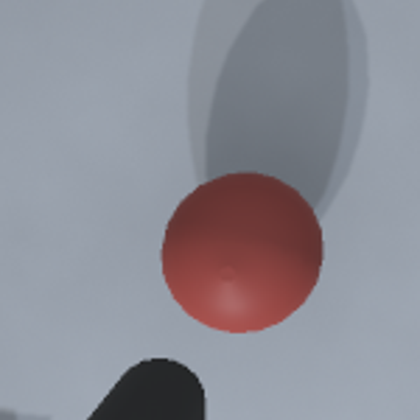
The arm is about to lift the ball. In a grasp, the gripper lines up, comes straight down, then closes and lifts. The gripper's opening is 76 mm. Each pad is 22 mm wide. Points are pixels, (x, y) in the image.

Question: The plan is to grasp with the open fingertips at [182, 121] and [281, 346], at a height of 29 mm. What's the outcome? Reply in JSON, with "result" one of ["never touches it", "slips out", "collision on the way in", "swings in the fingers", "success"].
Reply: {"result": "success"}
